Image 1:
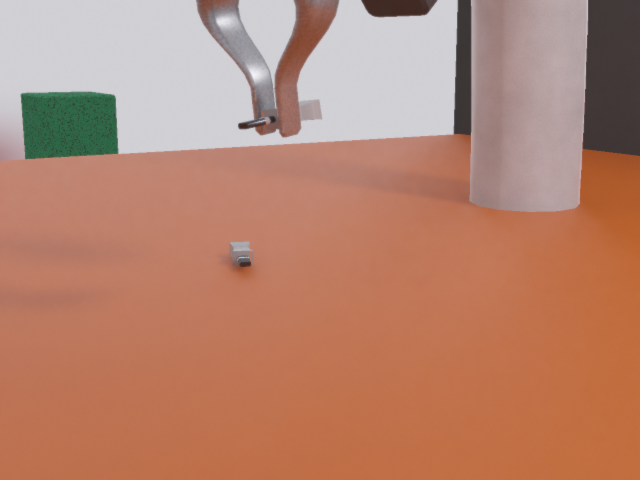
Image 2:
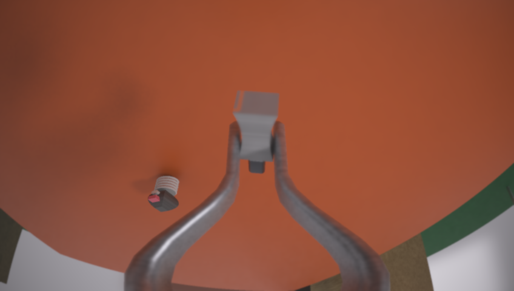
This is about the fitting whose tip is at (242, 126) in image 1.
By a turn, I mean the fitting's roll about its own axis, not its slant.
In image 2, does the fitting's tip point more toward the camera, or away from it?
away
